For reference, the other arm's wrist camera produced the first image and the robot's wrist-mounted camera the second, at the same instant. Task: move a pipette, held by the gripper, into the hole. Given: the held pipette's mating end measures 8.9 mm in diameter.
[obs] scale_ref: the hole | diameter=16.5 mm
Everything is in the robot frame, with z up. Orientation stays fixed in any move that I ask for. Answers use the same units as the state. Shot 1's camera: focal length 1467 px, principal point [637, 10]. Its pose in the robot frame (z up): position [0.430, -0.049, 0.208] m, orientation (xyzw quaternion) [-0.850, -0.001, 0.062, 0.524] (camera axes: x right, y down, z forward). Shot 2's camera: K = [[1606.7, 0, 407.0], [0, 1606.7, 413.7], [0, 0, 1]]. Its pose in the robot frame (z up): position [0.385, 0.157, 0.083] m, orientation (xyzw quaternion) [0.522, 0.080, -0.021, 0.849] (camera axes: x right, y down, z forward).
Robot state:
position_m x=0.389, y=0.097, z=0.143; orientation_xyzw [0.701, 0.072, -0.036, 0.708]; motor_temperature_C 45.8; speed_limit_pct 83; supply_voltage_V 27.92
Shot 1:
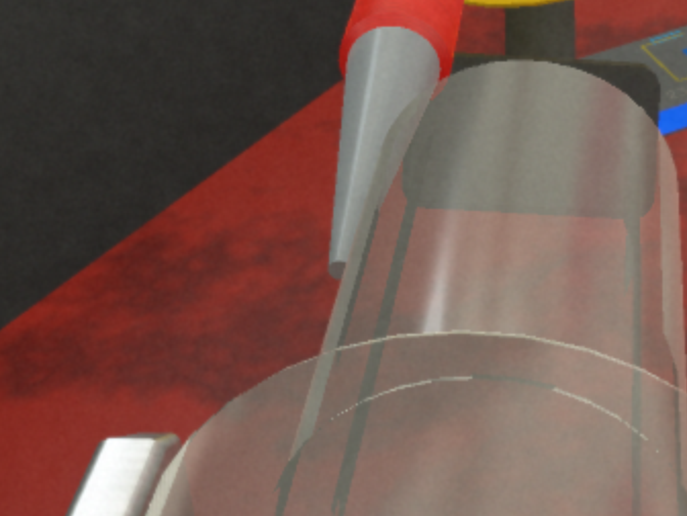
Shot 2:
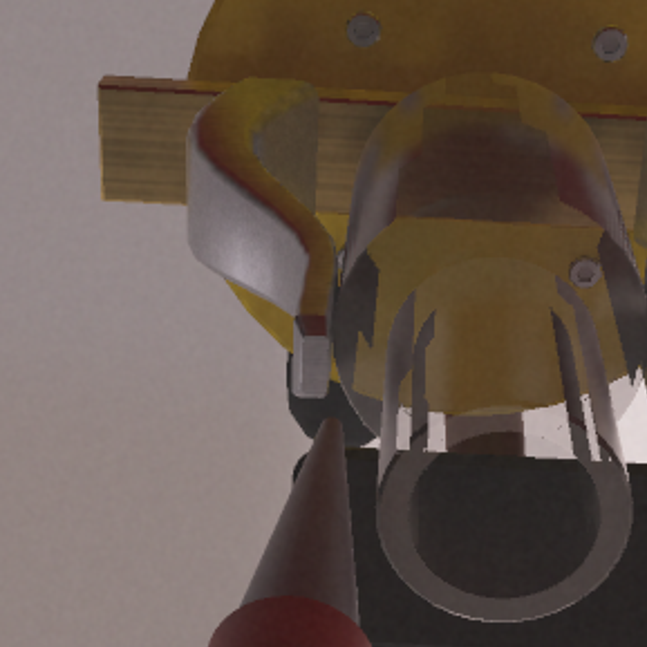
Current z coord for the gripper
0.143
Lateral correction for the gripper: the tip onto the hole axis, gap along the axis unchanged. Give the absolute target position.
x=0.405, y=0.098, z=0.150
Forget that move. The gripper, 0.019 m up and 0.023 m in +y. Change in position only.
x=0.000, y=0.023, z=0.019
